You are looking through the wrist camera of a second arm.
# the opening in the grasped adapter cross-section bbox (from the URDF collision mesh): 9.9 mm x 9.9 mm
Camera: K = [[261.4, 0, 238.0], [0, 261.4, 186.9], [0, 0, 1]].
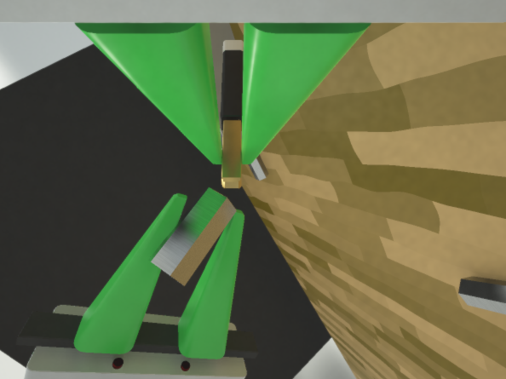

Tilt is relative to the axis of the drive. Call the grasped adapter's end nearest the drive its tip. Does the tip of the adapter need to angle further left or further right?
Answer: Further left
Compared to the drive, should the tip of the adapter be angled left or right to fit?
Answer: Left.
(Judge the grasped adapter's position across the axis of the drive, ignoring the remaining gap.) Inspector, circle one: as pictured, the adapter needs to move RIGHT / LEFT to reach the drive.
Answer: Right
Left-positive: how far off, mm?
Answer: 5.6 mm
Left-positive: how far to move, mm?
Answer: -5.6 mm
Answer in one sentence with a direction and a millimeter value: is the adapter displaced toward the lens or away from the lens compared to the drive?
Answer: It is displaced 3.0 mm away from the lens.
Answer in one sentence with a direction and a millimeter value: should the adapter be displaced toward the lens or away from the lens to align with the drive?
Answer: It should be displaced 3.0 mm toward the lens.
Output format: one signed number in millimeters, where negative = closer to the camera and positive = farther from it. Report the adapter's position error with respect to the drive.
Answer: 3.0
